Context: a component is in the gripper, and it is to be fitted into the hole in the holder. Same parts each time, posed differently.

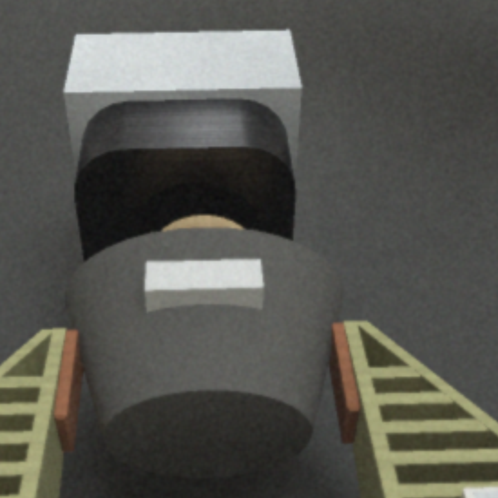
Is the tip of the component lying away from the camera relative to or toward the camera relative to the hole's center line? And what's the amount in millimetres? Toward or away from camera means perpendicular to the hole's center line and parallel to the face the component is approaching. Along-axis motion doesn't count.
toward, 2 mm
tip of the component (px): (203, 261)

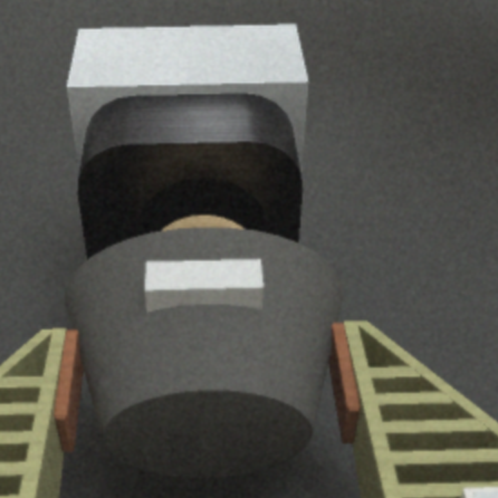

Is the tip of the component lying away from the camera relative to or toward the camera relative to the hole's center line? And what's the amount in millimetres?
0 mm
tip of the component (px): (203, 261)

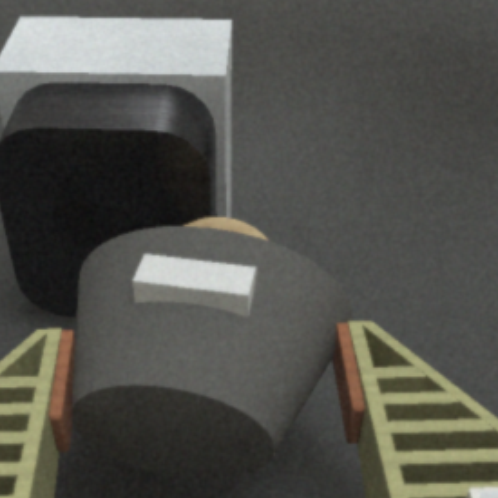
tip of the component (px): (224, 263)

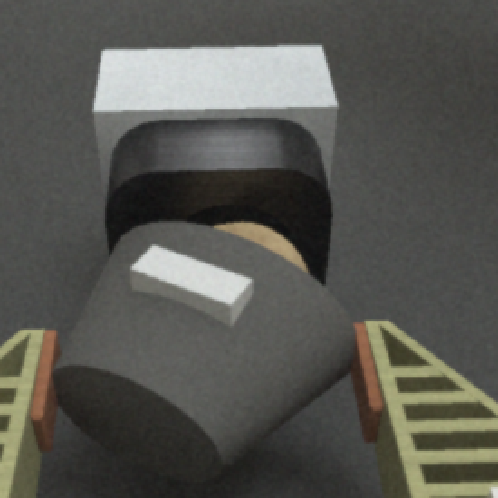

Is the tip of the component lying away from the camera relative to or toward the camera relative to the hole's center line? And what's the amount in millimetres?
toward, 2 mm
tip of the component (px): (258, 271)

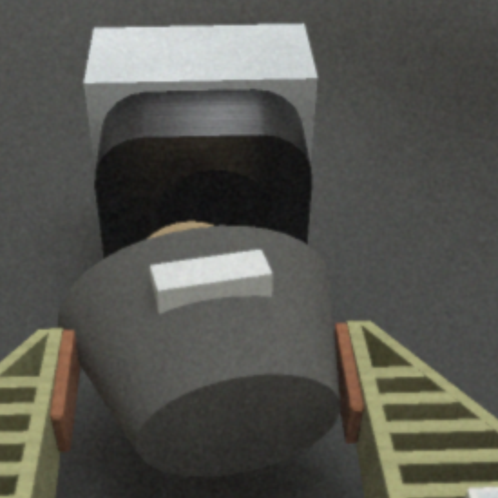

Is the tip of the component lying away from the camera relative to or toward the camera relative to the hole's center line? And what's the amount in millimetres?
0 mm
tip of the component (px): (185, 270)
